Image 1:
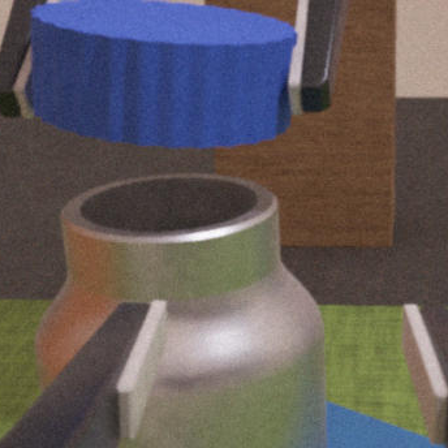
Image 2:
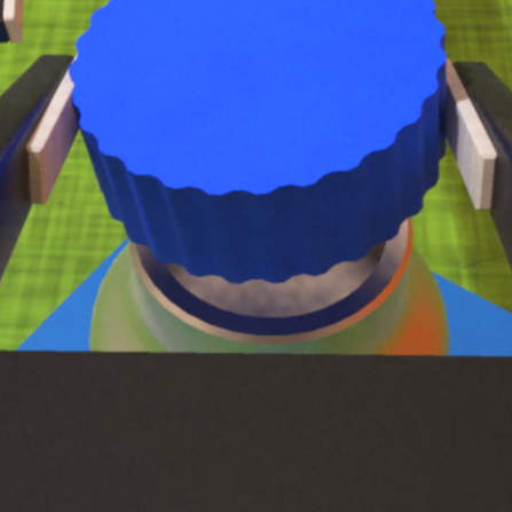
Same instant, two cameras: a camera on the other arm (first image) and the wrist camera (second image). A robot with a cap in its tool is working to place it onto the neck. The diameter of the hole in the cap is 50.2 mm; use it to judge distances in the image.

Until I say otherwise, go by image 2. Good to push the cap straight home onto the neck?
No. Tilt the cap's tail end 6.7° right, pivoting on its lower end. Then guide it straight on.
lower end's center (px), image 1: (163, 113)
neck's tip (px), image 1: (169, 202)
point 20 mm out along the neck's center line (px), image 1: (162, 115)
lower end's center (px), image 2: (270, 140)
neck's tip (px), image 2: (271, 219)
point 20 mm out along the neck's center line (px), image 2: (272, 140)
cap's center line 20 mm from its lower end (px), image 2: (255, 49)
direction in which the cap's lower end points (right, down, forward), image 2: [0.10, 0.69, 0.71]
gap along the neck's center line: 20 mm
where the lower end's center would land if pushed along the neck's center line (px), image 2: (269, 220)
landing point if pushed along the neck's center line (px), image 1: (171, 202)
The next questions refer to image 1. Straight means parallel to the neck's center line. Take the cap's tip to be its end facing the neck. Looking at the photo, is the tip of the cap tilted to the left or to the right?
To the left.
